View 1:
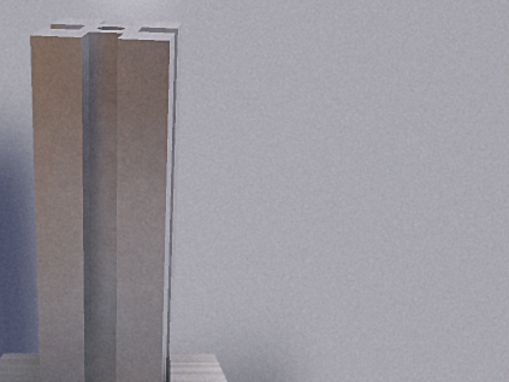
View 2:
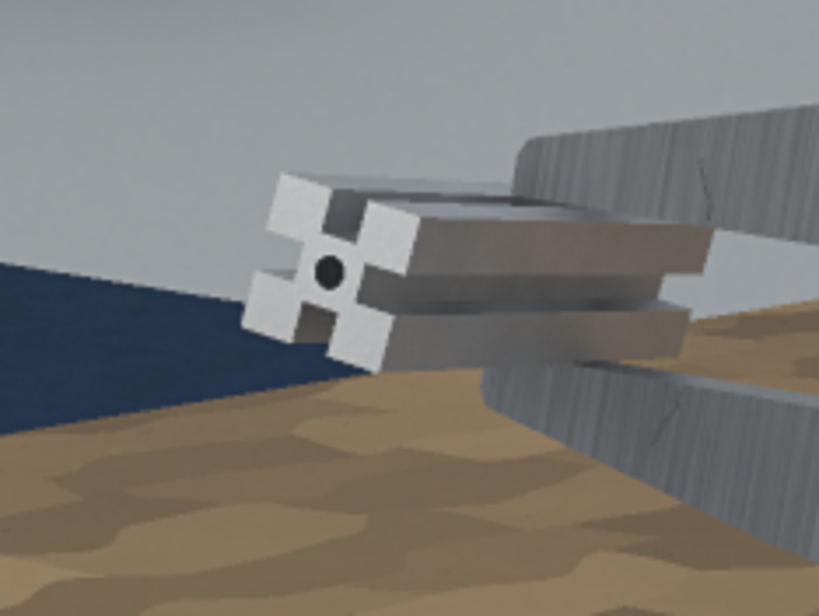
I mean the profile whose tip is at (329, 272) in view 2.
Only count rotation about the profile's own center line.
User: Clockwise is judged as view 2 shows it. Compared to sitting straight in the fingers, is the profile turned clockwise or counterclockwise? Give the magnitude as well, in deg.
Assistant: clockwise, 6°
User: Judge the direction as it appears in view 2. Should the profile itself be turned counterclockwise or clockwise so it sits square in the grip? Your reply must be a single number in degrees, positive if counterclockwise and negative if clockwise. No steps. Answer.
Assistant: 6
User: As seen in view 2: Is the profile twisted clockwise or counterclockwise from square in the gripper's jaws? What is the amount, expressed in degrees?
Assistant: clockwise, 6°
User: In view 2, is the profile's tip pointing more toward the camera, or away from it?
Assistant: toward
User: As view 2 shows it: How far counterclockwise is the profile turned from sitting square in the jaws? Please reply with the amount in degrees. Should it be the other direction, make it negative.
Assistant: -6
